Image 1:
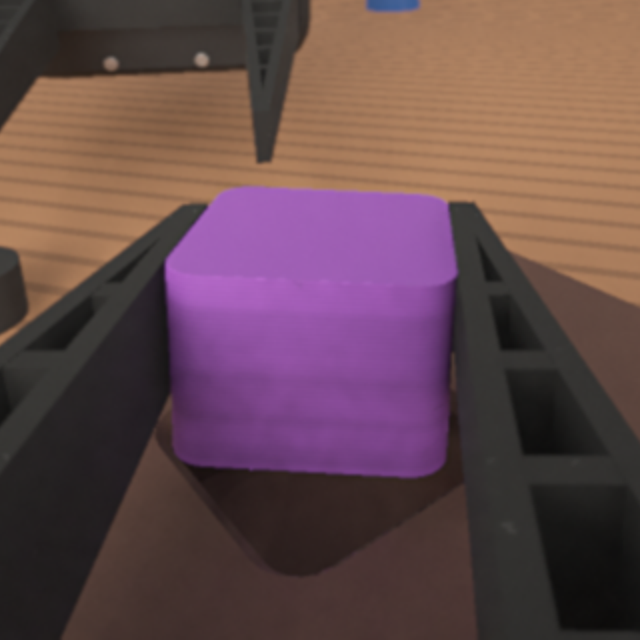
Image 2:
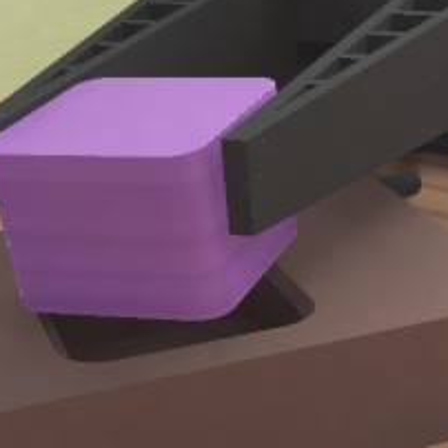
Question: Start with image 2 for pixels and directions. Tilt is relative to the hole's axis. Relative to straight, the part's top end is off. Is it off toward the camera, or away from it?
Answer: toward

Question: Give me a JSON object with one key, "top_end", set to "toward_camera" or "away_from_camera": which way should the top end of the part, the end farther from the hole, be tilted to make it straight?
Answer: {"top_end": "away_from_camera"}

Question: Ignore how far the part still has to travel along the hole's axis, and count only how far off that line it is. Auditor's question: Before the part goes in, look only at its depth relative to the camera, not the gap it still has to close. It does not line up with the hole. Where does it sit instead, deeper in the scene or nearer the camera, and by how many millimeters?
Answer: Nearer the camera, 1 mm

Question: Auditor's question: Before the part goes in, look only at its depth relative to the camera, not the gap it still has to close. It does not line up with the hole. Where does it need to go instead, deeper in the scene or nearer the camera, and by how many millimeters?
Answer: Deeper in the scene, 1 mm

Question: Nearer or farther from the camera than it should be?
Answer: nearer

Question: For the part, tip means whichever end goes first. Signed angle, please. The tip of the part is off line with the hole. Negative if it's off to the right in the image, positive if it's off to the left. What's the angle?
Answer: -4.7°

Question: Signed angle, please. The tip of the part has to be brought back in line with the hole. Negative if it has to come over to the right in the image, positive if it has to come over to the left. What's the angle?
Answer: 4.7°
